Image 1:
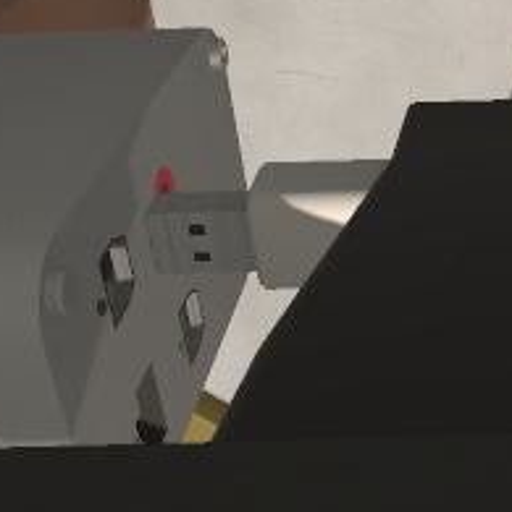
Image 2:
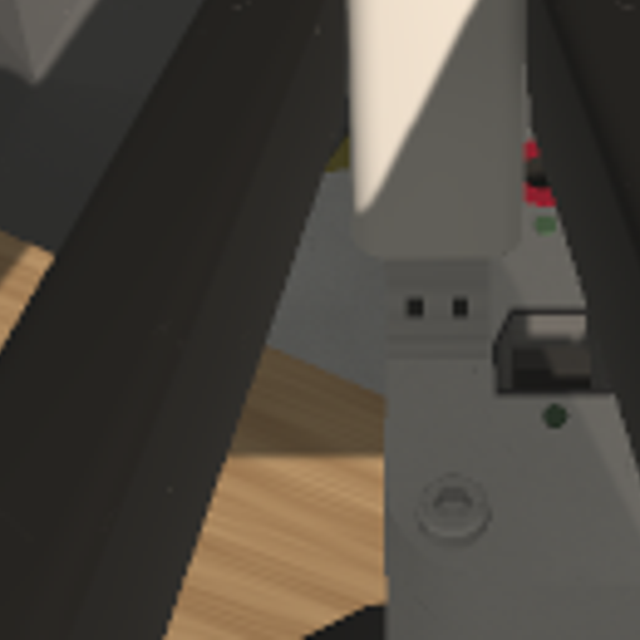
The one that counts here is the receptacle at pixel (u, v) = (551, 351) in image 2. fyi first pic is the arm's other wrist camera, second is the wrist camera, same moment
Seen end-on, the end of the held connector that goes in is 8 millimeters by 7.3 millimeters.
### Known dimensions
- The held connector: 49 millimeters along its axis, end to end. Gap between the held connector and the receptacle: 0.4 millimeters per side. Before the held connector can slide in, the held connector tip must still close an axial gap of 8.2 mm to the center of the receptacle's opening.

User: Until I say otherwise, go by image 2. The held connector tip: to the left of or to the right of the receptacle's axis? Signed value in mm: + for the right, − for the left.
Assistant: -9
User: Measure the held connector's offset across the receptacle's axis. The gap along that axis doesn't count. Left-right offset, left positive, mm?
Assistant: 9 mm
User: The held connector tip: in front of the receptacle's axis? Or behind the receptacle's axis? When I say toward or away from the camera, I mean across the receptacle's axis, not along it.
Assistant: in front
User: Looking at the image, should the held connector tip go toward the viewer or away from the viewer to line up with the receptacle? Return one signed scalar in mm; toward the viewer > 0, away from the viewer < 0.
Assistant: -5
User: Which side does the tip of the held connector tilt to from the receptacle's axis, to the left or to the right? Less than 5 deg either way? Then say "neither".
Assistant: neither
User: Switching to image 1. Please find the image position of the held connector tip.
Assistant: (158, 228)
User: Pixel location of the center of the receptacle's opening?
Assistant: (118, 276)
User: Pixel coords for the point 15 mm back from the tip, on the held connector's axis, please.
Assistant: (287, 225)
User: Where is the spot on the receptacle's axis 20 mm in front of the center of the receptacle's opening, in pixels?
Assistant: (279, 271)
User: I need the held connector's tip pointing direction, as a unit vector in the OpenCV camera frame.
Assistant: [-1.00, 0.03, 0.02]
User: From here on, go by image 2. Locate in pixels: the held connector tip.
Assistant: (438, 324)
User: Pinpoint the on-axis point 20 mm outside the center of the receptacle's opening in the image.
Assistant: (556, 167)
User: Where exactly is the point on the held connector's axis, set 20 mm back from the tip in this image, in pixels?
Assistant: (437, 131)
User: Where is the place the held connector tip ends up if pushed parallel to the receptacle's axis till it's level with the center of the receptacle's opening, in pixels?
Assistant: (439, 398)
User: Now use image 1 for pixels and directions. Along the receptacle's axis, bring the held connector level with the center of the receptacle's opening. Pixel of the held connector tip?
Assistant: (88, 231)
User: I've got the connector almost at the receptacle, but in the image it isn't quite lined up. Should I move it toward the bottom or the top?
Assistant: bottom
